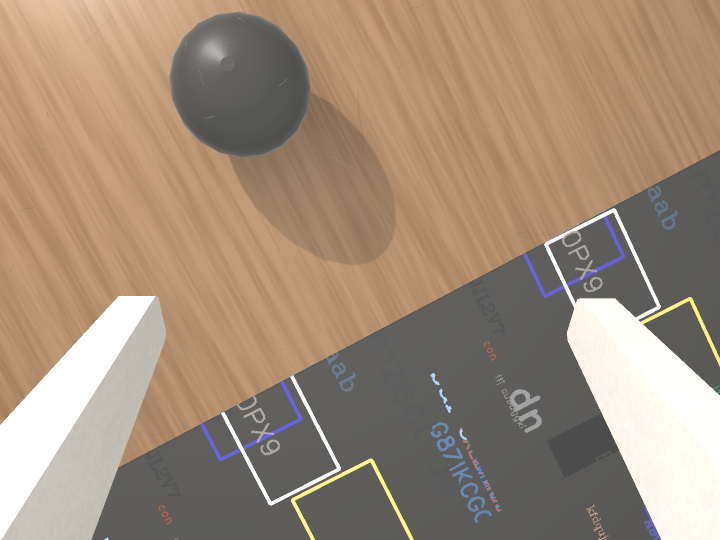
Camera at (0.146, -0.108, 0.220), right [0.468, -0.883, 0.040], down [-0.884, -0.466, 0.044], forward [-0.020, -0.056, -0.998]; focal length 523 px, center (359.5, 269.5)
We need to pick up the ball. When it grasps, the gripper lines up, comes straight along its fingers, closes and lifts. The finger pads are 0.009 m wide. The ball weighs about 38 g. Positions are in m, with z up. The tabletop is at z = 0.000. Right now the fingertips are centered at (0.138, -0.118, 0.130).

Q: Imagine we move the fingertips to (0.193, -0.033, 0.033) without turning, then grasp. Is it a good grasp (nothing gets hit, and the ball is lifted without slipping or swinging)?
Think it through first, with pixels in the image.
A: Open fingertips: (107, 21) and (314, 27)
Their height above the table: 0.033 m
Way in: clear.
The fingers overlap it by 0.020 m from their tips.
They meet a corner or a slope.
That's too steep for friction to hold.
Answer: No.

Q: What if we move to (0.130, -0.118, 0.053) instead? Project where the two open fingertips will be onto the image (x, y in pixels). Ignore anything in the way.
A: (233, 303) and (455, 304)

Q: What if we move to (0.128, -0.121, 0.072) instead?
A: (226, 323) and (475, 324)
